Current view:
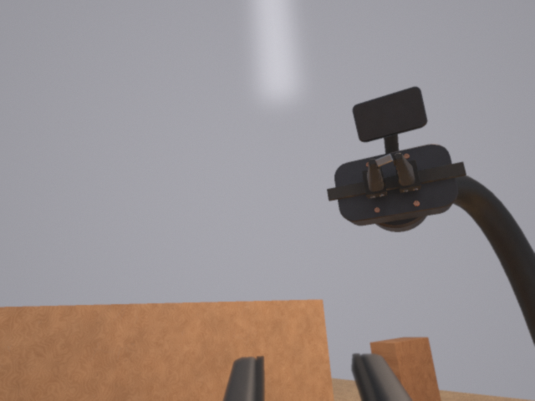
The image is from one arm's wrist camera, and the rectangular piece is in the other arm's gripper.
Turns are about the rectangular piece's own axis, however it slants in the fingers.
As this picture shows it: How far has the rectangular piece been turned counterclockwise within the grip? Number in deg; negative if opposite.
11
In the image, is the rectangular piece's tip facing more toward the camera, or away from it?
Toward
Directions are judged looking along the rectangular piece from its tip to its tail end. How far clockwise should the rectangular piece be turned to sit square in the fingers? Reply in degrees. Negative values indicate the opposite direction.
11
